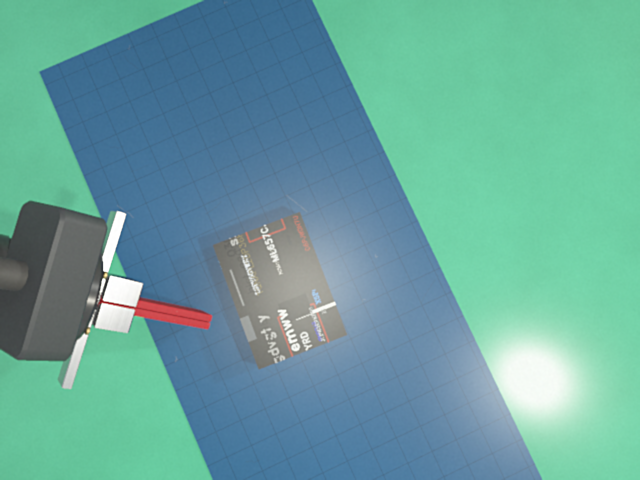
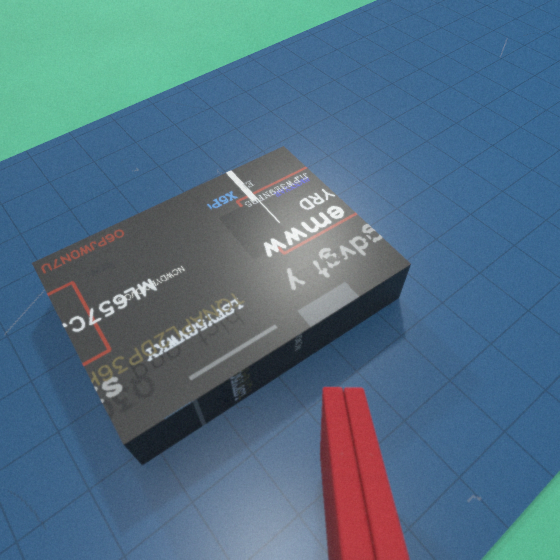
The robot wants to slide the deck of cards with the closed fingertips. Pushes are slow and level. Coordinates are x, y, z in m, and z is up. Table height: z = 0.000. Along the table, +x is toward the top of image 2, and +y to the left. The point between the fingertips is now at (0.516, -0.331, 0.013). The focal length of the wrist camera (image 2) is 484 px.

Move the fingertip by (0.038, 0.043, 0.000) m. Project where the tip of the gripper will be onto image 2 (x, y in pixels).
(190, 296)

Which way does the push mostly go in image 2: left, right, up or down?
left

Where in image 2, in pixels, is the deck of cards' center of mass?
(223, 281)

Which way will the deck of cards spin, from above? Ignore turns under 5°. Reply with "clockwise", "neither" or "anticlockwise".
clockwise

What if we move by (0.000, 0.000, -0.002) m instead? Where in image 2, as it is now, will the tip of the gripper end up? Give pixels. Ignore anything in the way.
(340, 423)

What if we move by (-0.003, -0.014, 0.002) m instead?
(398, 431)
